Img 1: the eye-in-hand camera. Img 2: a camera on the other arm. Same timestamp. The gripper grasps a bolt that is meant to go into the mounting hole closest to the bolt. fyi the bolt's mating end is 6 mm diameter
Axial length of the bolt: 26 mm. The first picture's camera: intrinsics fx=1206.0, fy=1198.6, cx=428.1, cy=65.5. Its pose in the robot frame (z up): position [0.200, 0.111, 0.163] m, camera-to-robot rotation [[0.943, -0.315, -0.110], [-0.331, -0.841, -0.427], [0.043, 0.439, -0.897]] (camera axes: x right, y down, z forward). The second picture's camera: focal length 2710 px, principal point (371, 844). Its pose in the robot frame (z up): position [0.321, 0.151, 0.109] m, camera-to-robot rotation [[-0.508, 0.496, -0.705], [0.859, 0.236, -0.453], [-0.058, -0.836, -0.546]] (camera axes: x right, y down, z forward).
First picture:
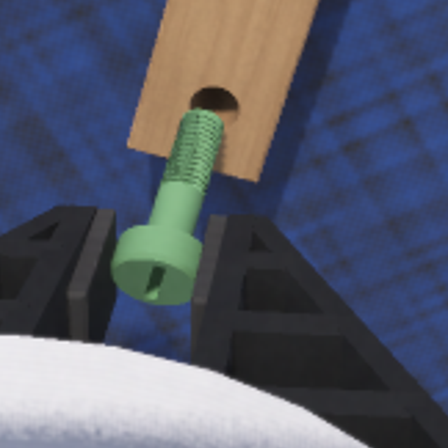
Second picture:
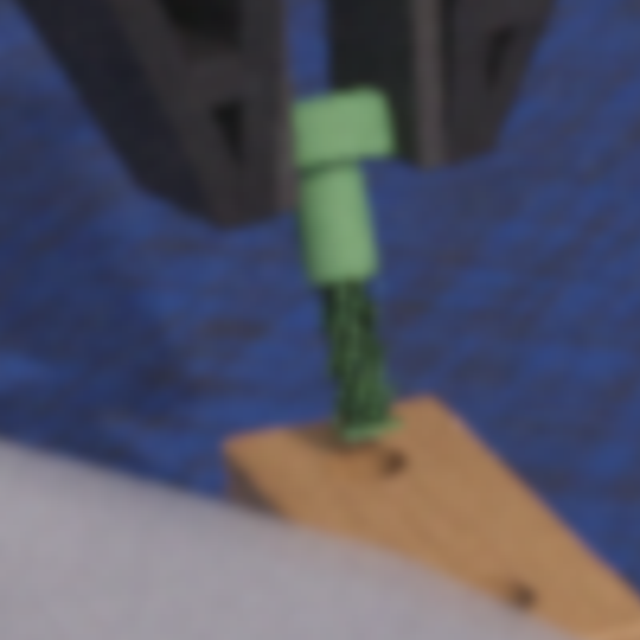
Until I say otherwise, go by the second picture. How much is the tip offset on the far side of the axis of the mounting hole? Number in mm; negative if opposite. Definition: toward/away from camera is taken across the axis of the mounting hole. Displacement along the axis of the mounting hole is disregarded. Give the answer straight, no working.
1.7

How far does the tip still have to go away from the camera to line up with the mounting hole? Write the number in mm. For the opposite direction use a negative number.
-1.7

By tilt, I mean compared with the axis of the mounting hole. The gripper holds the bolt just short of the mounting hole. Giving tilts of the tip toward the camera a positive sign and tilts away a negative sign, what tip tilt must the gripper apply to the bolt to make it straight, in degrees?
-21.4°

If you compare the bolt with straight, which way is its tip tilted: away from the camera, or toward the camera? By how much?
Toward the camera, 21.4 degrees

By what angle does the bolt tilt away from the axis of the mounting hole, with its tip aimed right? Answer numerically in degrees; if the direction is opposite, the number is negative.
6.3

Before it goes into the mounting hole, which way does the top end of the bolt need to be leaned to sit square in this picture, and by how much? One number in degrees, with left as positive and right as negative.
-6.3°
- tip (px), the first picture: (203, 122)
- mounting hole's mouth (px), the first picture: (214, 108)
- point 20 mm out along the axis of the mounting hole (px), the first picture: (195, 185)
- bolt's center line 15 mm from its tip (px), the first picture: (176, 211)
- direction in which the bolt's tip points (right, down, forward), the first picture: [0.10, -0.73, 0.68]
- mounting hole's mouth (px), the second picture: (365, 463)
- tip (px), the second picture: (368, 433)
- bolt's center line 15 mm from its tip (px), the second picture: (335, 245)
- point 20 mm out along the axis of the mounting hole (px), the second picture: (349, 223)
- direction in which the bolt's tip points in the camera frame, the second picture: [0.17, 0.96, 0.20]
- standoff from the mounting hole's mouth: 1.8 mm
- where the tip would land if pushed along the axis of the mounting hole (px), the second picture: (369, 454)
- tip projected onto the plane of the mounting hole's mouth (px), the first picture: (204, 115)
